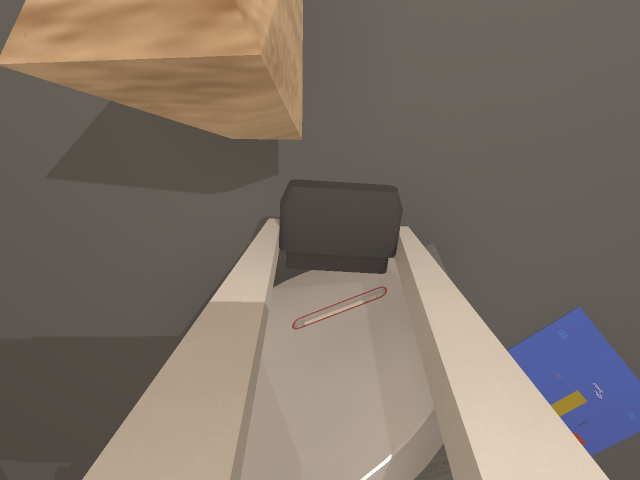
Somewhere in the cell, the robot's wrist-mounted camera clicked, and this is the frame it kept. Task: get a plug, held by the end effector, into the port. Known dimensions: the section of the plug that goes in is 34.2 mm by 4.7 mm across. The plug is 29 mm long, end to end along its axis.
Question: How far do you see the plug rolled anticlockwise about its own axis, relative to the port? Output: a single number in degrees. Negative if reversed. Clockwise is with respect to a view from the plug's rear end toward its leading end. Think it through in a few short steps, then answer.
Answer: Across its leading end, its midline runs from (285, 265) to (385, 271)
Matched to the port, that would run from (285, 264) to (385, 271)
So it's rolled about 1° anticlockwise
Answer: 1
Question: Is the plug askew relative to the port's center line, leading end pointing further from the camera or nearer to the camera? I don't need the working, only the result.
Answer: Further
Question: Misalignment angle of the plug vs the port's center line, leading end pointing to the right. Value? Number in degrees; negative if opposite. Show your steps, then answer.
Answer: Leading end at (335, 268)
20 mm back along its center line: (340, 213)
If it were straight, that would be at (309, 218)
The difference has a component of 29.3 px to the right
At about 3.14 px/mm, that's 29.3 / 3.14 = 9.3 mm
Its rear end leans asin(9.3 / 20) = 28° that way, so its leading end points to the left
Answer: -28
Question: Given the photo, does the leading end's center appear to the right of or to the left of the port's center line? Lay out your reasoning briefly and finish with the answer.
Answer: Leading end at (335, 268), port at (338, 308)
Gap along the axis ≈ 14.7 mm
Pushed straight in, it lands at (353, 301)
Its miss has a component of 16.2 px to the right
Scale that way ≈ 2.87 px/mm
Offset = 16.2 / 2.87 = 5.6 mm
Answer: Right
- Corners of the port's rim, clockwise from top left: (295, 320), (383, 286), (385, 294), (294, 329)
